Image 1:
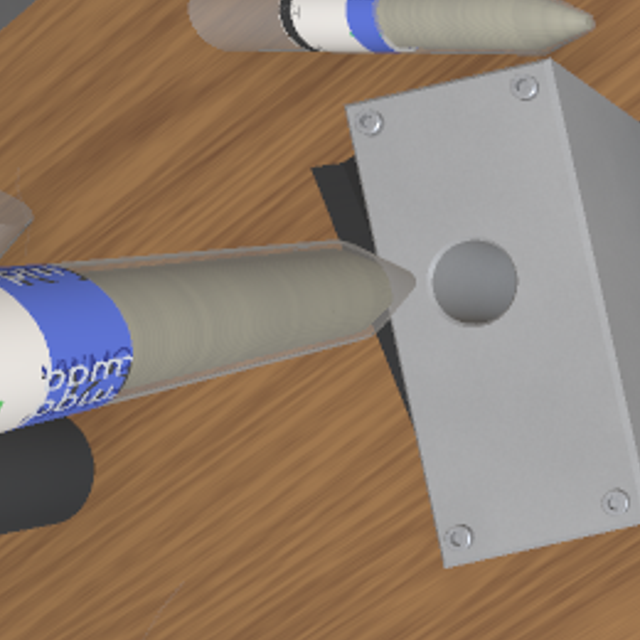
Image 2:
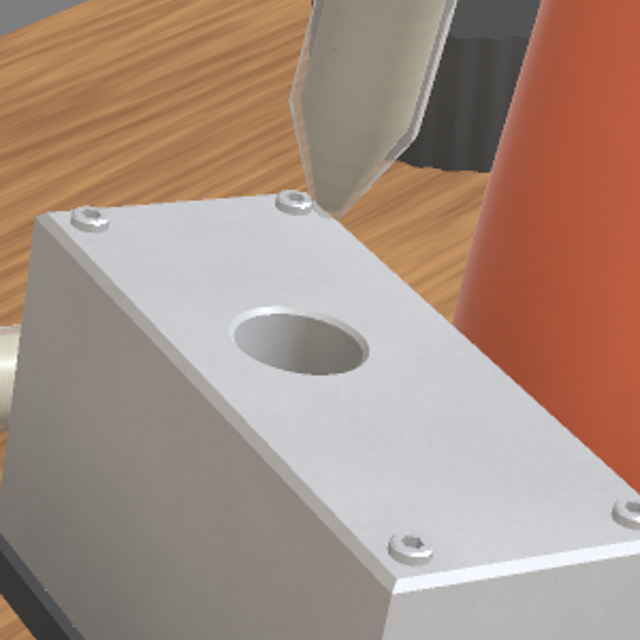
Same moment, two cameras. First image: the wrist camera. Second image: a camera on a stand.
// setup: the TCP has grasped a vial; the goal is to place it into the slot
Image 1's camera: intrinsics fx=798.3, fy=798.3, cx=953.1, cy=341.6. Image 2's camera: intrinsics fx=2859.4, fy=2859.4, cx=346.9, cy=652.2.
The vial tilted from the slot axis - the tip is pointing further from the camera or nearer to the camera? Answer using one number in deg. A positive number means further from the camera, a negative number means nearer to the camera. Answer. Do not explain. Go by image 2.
11
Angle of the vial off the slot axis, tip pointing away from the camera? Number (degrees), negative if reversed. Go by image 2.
11
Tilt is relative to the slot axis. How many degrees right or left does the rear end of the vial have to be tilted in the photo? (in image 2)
4° left.
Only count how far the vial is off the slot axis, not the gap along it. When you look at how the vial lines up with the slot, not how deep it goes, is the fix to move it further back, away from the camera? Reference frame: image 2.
Yes
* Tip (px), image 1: (404, 281)
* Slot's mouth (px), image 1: (472, 281)
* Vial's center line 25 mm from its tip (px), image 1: (286, 300)
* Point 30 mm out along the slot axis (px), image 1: (360, 265)
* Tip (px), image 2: (328, 209)
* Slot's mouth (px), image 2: (299, 340)
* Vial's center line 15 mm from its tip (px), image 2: (355, 110)
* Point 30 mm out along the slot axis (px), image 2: (339, 126)
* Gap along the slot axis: 1.9 cm
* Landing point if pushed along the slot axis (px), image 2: (302, 346)
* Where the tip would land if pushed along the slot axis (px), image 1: (471, 289)
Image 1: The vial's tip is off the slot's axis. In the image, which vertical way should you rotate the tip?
Down
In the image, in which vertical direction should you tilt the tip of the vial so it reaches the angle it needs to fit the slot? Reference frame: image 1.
Down
